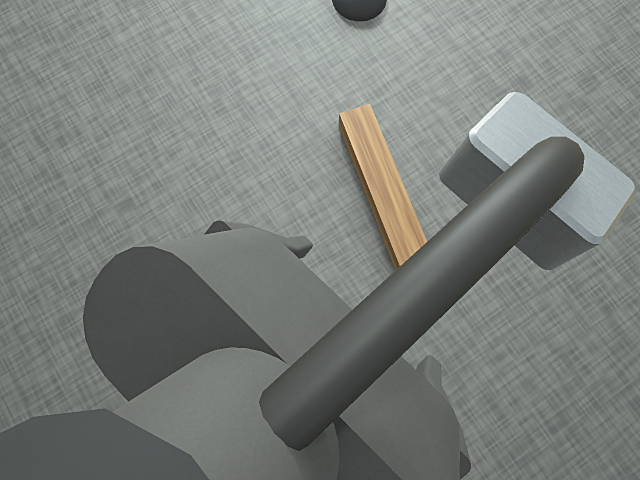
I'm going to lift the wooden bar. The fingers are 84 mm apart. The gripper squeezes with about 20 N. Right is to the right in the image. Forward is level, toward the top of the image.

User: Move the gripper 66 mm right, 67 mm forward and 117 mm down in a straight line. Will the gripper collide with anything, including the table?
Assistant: Yes
